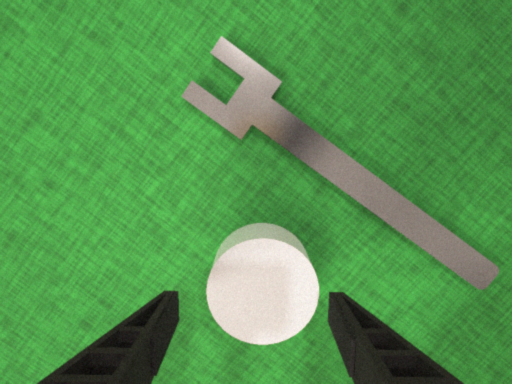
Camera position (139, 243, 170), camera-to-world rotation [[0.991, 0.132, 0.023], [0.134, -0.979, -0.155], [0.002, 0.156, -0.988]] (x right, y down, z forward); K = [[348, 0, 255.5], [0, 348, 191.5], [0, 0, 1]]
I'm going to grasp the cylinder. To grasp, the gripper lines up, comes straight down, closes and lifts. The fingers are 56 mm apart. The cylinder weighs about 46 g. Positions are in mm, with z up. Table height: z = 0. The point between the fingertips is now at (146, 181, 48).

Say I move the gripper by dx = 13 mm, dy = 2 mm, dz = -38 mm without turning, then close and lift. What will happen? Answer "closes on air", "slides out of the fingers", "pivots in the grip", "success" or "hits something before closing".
hits something before closing

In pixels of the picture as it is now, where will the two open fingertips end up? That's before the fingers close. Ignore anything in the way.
(223, 268) and (339, 269)

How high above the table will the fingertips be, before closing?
10 mm

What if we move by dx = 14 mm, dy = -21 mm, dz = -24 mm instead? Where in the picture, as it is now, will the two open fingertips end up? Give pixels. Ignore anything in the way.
(217, 326) and (340, 327)
